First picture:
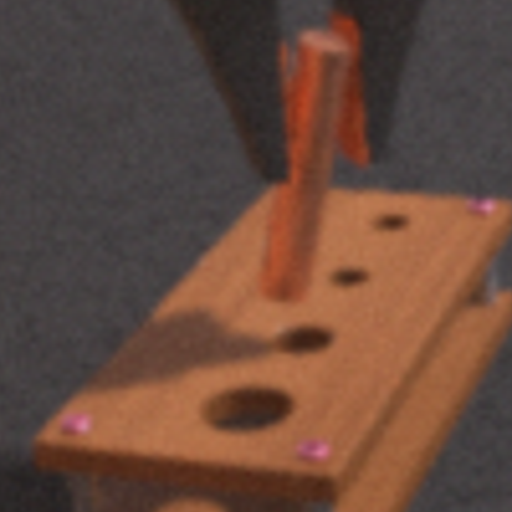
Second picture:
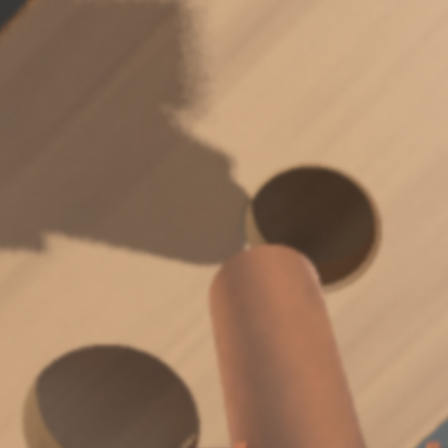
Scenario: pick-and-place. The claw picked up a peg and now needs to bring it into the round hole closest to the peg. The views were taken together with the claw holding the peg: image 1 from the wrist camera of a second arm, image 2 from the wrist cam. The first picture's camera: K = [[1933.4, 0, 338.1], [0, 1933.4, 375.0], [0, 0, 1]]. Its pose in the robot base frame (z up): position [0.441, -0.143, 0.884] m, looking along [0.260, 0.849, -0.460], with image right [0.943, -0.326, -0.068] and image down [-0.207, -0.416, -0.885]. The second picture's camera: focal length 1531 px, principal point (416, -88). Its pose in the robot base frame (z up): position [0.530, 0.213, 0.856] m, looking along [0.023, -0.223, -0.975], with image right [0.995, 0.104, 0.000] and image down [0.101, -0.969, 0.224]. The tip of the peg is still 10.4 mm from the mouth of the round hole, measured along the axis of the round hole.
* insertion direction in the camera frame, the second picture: [0.00, -0.22, 0.97]
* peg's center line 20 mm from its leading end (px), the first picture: (300, 186)
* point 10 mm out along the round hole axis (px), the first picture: (297, 287)
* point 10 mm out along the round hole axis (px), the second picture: (302, 281)
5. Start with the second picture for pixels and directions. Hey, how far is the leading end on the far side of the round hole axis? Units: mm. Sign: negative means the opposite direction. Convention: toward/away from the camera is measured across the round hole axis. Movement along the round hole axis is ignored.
1
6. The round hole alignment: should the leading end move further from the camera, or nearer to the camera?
nearer
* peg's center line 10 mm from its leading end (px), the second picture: (280, 366)
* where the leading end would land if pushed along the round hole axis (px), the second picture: (275, 239)
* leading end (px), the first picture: (283, 291)
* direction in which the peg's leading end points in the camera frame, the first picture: [-0.17, 0.88, 0.45]
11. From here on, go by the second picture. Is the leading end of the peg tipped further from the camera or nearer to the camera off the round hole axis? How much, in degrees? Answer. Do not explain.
3° nearer
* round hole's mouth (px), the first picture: (301, 338)
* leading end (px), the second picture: (264, 294)
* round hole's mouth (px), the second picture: (310, 229)
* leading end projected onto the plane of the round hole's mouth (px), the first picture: (287, 344)
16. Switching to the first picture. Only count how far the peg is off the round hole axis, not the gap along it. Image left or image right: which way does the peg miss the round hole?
Image left
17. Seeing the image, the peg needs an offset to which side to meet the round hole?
The right
